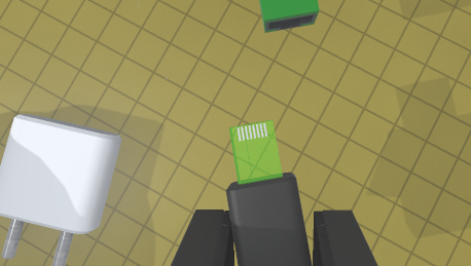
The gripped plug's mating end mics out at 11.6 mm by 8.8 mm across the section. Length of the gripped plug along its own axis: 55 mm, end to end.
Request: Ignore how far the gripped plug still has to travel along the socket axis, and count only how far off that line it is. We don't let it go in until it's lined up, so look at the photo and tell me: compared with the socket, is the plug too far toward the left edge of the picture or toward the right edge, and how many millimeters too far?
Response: Toward the left edge, 15 mm
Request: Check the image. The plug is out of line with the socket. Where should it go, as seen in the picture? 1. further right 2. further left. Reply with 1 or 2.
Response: 1
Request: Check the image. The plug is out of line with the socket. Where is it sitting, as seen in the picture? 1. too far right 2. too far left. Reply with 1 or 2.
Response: 2
